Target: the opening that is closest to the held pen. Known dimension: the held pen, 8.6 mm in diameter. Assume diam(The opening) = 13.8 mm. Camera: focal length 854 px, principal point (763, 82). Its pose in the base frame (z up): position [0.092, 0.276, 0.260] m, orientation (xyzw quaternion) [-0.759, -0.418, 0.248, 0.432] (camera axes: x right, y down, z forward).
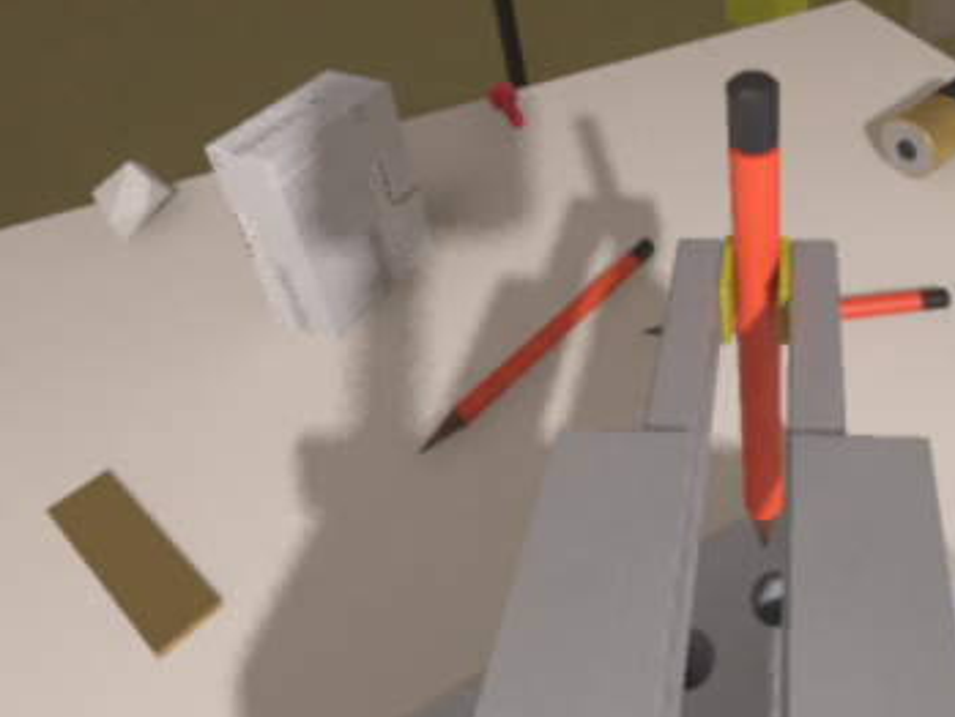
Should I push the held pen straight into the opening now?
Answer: Not yet. Move the held pen 3.0 mm to the right. Then guide it straight in.
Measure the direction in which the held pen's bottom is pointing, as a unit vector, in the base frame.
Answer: [0.00, 0.00, -1.00]
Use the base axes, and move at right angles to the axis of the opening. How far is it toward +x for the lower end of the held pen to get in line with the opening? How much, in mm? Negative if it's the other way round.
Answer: 0.8
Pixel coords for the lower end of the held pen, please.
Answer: (764, 545)
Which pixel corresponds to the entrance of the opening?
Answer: (778, 598)
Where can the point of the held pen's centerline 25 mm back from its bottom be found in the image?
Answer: (762, 477)
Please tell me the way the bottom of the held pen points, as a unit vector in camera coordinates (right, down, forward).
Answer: [0.02, 0.86, 0.50]
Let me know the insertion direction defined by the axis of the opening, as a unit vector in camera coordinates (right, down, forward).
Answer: [0.02, 0.86, 0.50]
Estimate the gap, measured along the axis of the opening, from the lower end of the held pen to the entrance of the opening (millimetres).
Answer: 23.5
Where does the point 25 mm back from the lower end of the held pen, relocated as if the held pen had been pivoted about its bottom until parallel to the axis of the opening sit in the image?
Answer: (762, 477)
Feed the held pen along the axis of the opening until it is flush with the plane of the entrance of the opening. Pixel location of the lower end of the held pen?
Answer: (765, 602)
